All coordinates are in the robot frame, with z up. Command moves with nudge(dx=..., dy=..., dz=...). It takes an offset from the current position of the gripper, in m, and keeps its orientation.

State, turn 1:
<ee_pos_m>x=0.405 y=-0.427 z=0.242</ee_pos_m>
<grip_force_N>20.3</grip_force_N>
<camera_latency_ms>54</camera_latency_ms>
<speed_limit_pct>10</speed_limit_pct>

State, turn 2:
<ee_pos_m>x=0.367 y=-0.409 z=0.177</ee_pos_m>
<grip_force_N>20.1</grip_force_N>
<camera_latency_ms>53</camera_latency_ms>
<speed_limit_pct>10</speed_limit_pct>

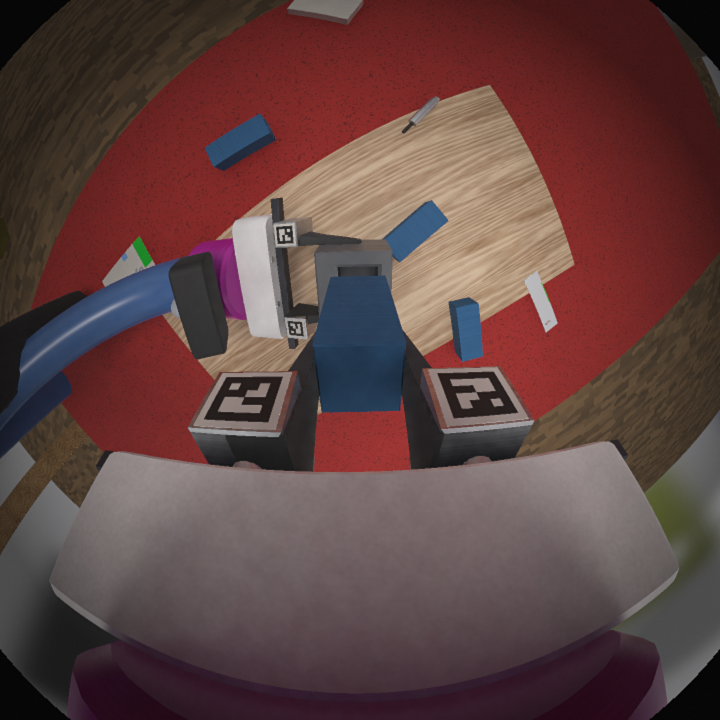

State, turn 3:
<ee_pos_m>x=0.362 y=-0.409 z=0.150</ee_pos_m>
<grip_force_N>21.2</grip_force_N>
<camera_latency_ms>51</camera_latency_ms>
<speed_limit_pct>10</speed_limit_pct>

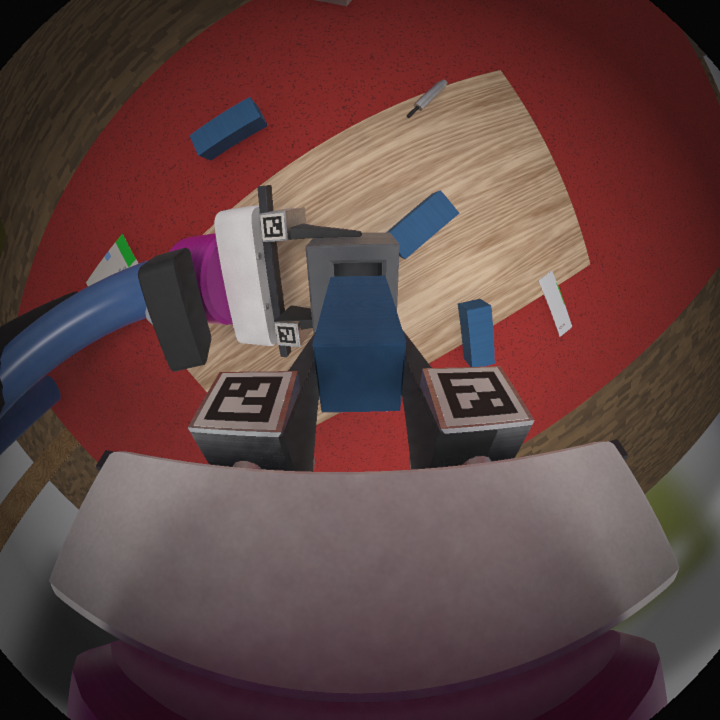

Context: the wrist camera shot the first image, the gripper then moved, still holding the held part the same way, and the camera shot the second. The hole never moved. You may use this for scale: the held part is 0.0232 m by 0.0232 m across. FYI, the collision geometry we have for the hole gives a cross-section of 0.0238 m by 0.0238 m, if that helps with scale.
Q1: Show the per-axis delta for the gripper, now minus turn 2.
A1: x=-0.005 y=0.000 z=-0.027

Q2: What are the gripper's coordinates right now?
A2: x=0.362 y=-0.409 z=0.150

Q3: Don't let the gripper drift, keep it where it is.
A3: nudge(dx=0.000, dy=0.000, dz=0.000)
